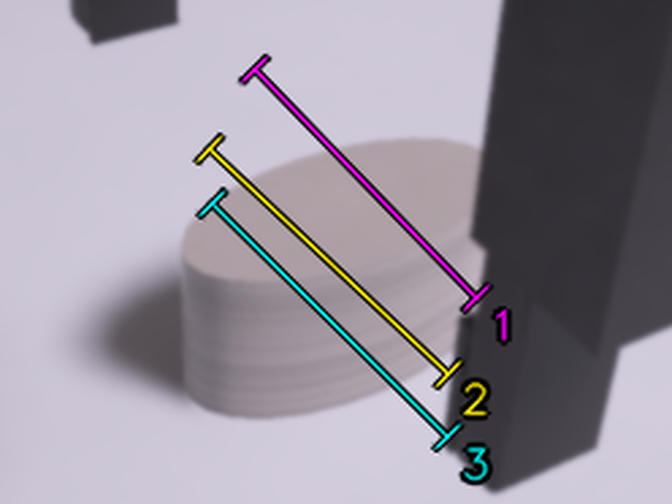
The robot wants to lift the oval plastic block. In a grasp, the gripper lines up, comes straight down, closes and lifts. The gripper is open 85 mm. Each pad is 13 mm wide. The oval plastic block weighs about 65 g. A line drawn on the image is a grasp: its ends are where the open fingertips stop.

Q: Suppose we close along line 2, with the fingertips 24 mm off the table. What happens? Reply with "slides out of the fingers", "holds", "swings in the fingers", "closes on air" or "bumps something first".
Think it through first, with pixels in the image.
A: Open fingertips: (209, 149) and (448, 374)
Way in: clear.
The fingers overlap it by 13 mm from their tips.
Width at the pads: 35 mm
Once gripped, the pads press on it head-on.
Weight: about 65 g
Center of mass: (341, 275), 4 mm horizontally from the middle of where it's gripped
The pads can hold that.
Answer: holds
